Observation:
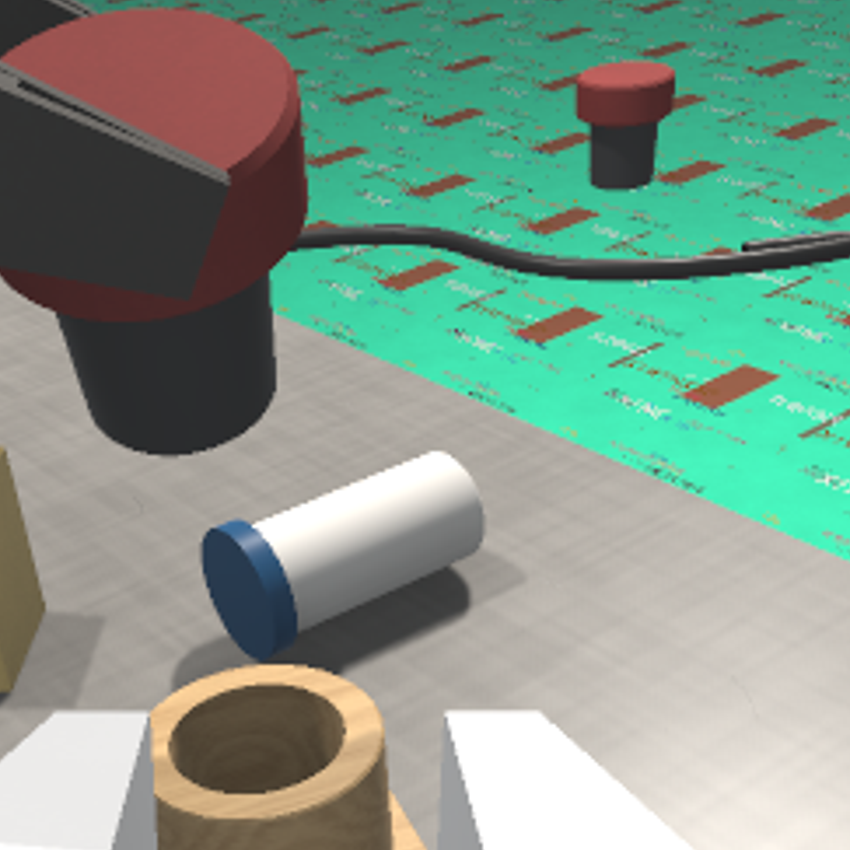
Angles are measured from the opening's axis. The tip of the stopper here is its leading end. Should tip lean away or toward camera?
toward
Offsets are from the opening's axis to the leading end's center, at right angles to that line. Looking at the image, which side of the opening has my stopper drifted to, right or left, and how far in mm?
Left, 2.4 mm
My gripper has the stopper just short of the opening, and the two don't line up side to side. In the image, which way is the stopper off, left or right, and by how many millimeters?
Left, 2.4 mm
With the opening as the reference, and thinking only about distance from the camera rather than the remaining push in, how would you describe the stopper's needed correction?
Closer to the camera
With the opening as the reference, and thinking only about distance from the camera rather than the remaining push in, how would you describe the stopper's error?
Further from the camera than the target
